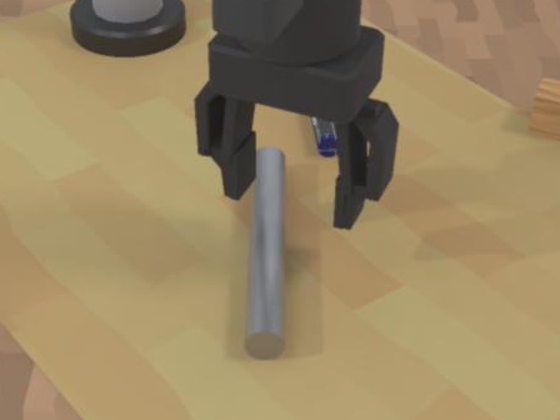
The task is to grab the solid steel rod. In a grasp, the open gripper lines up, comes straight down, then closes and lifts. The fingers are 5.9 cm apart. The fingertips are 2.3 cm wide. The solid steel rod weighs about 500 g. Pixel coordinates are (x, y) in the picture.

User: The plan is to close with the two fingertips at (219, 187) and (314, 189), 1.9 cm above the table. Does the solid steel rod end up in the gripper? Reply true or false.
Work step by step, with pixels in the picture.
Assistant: Way in: clear.
The fingers overlap it by 0.3 cm from their tips.
They meet a corner or a slope.
That's too steep for friction to hold.
Answer: false
